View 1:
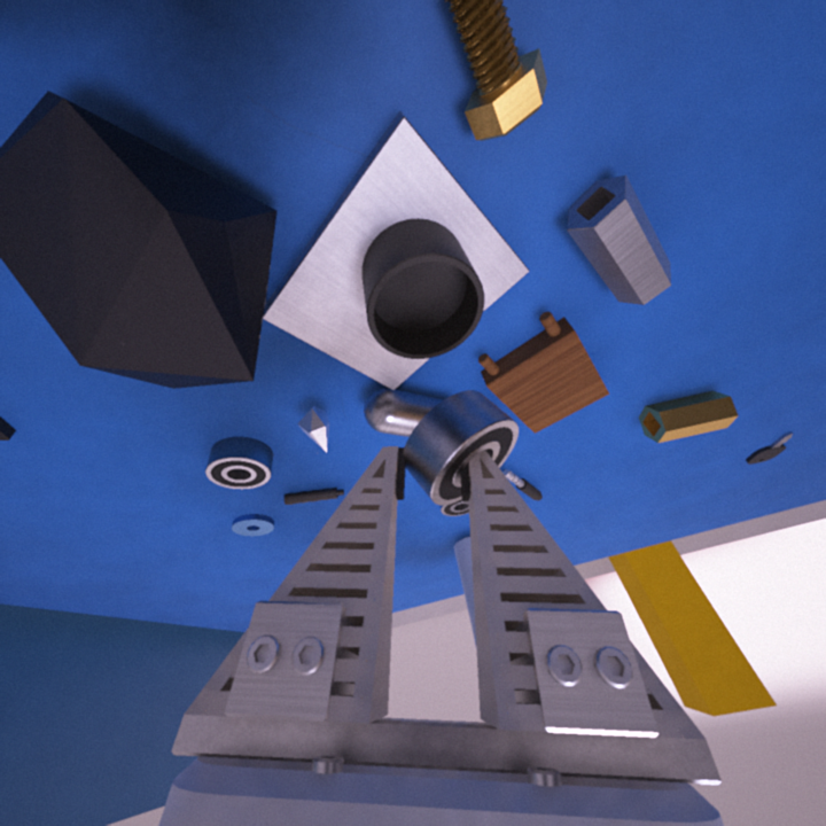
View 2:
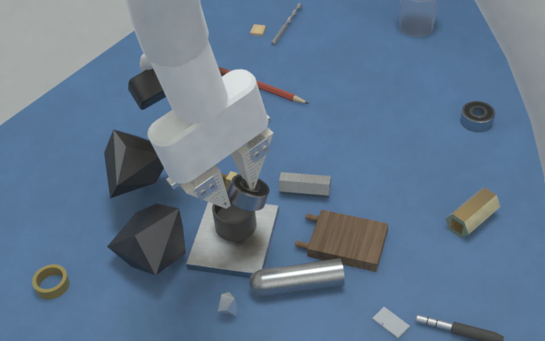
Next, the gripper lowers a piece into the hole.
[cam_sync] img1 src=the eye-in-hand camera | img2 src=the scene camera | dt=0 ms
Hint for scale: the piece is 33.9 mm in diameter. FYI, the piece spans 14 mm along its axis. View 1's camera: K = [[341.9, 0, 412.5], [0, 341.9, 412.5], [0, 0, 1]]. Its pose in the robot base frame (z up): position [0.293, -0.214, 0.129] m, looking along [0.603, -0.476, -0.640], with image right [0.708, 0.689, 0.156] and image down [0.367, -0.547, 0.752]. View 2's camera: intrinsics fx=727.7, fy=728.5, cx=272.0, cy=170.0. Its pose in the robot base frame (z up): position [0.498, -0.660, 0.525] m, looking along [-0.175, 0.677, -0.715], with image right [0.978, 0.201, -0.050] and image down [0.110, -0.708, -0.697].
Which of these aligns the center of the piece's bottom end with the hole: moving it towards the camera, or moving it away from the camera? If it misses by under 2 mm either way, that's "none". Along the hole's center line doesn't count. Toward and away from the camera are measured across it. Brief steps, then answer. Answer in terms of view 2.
View 2: leading end at [245, 199], hole at [233, 206]
View 1: leading end at [446, 434], hole at [426, 313]
Let g be the gap along the axis, d the offset away from view 2's camera, and s the offset to the right in view 2
s ≈ 11.7 mm
In view 2 it looks 5.0 mm out along the axis: 0.67 g + 0.75 d - 0.01 s = 5.0
In view 1 it looks 37.1 mm out along the axis: 0.58 g - 0.6 d + 0.55 s = 37.1
Solving: g = 31.1 mm, d = -21.0 mm
Answer: Away

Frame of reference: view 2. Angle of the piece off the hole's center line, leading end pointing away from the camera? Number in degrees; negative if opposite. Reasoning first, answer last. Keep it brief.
Leading end at [245, 199]
10 mm back along its center line: [249, 189]
If it were straight, that would be at [245, 191]
The difference has a component of 2.0 px away from the camera
At about 0.87 px/mm, that's 2.0 / 0.87 = 2.3 mm
Its tail end leans asin(2.3 / 10) = 13° that way, so its leading end points towards the camera
Answer: -13

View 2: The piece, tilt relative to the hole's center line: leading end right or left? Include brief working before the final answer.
Leading end at [245, 199]
10 mm back along its center line: [249, 189]
If it were straight, that would be at [245, 191]
The difference has a component of 4.4 px right
At about 1.18 px/mm, that's 4.4 / 1.18 = 3.7 mm
Its tail end leans asin(3.7 / 10) = 22° that way, so its leading end points left
Answer: Left

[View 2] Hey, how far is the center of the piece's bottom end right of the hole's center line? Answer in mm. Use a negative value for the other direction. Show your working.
Leading end at [245, 199], hole at [233, 206]
Gap along the axis ≈ 31.2 mm
Pushed straight in, it lands at [248, 222]
Its miss has a component of 13.1 px right
Scale that way ≈ 1.12 px/mm
Offset = 13.1 / 1.12 = 11.7 mm
Answer: 11.7
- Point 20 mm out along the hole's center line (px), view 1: [439, 353]
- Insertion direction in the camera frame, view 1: [-0.16, -0.75, 0.64]
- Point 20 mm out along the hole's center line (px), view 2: [231, 191]
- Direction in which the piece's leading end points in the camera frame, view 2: [-0.30, 0.83, 0.47]
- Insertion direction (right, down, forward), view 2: [0.05, 0.70, 0.72]
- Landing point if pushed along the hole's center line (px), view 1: [428, 368]
